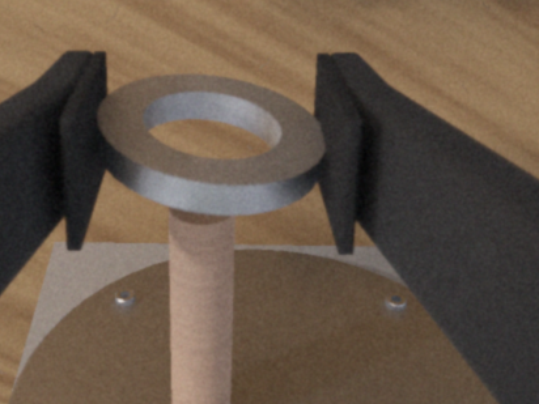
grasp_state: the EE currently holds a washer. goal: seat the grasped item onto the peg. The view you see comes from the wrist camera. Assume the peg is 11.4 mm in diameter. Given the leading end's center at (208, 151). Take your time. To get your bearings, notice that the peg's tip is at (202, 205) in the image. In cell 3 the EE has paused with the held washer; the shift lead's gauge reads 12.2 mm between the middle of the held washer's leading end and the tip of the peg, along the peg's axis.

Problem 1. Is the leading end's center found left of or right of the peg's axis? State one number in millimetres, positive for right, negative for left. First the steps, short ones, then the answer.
Leading end at (208, 151), peg at (202, 205)
Gap along the axis ≈ 12.2 mm
Pushed straight on, it lands at (207, 214)
Its miss has a component of 5.7 px right
Scale that way ≈ 5.93 px/mm
Offset = 5.7 / 5.93 = 1.0 mm
Answer: 1.0
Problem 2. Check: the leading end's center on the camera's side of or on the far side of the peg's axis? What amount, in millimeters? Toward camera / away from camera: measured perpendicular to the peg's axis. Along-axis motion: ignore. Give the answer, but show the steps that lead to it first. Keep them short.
Leading end at (208, 151), peg at (202, 205)
Gap along the axis ≈ 12.2 mm
Pushed straight on, it lands at (207, 214)
Its miss has a component of 8.9 px towards the camera
Scale that way ≈ 3.37 px/mm
Offset = 8.9 / 3.37 = 2.6 mm
Answer: Camera's side, 2.6 mm
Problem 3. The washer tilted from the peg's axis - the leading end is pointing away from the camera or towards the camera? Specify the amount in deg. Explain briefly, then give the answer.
Leading end at (208, 151)
10 mm back along its center line: (216, 96)
If it were straight, that would be at (208, 95)
The difference has a component of 0.2 px away from the camera
At about 2.88 px/mm, that's 0.2 / 2.88 = 0.1 mm
Its back end leans asin(0.1 / 10) = 1° that way, so its leading end points towards the camera
Answer: Towards, 1°
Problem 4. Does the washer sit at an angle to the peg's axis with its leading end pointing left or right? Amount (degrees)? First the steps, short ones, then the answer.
Leading end at (208, 151)
10 mm back along its center line: (216, 96)
If it were straight, that would be at (208, 95)
The difference has a component of 7.4 px right
At about 6.45 px/mm, that's 7.4 / 6.45 = 1.1 mm
Its back end leans asin(1.1 / 10) = 6° that way, so its leading end points left
Answer: Left, 6°
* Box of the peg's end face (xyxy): [168, 187, 235, 225]
